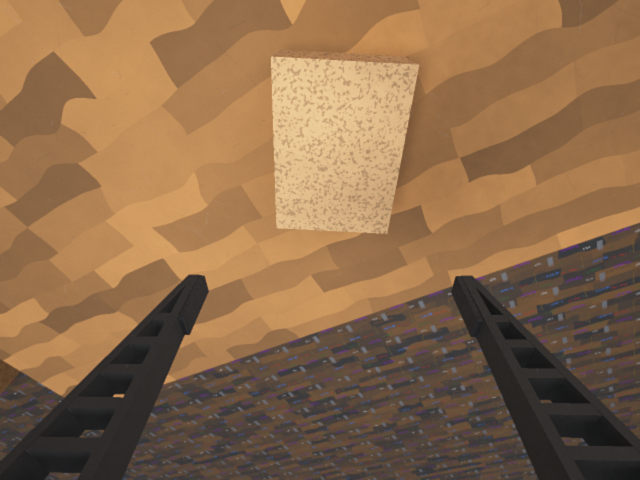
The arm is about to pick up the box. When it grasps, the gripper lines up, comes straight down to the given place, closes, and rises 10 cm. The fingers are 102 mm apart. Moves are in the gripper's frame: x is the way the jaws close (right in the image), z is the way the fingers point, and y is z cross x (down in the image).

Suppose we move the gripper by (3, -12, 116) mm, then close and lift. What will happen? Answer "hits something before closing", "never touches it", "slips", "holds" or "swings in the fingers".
holds
